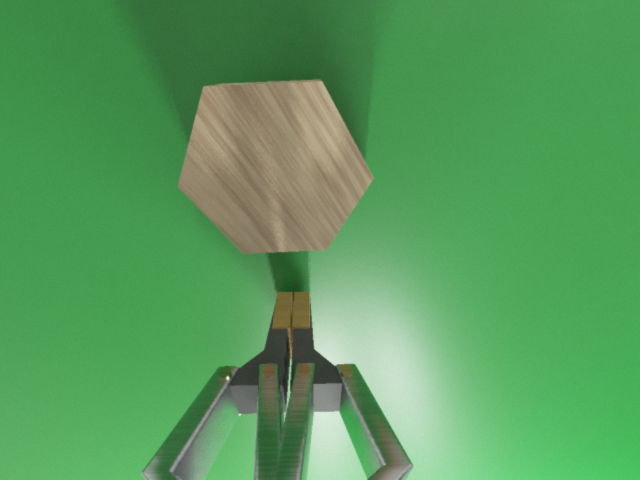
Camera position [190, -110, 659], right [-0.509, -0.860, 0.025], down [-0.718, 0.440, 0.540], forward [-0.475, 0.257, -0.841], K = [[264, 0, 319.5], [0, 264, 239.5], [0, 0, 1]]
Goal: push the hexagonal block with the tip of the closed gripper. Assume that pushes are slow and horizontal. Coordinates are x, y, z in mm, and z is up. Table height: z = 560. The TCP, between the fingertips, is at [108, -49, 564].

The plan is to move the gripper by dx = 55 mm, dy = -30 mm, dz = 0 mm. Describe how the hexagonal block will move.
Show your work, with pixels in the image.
The push goes from [294, 307] to [279, 192].
In the image, it goes mostly up.
The center of mass is at [278, 173]. Projected to the push's height, it's at [279, 169].
The push's line passes through the center of mass.
Pushing up, through the center of mass, slides it with almost no turn.
Answer: It slides along with almost no turn.

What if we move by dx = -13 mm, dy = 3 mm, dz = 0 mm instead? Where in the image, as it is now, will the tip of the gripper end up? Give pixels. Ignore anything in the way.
[302, 325]

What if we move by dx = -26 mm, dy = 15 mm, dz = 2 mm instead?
[297, 347]

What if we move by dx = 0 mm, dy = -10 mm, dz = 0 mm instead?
[312, 300]

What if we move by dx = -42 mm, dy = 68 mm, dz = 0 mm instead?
[243, 385]
